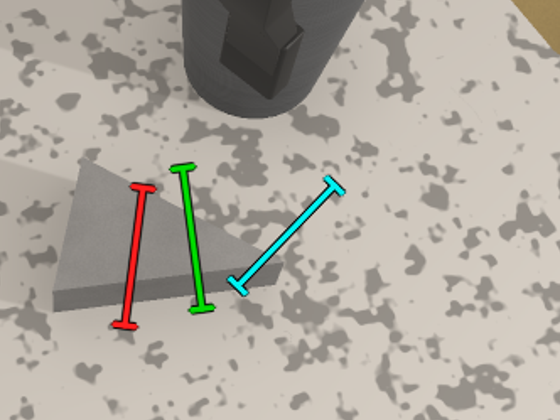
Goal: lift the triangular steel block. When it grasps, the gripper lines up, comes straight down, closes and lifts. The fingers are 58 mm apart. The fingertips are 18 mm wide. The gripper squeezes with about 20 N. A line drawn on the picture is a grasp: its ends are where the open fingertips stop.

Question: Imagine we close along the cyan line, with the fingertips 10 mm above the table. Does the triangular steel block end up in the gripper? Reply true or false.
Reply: false
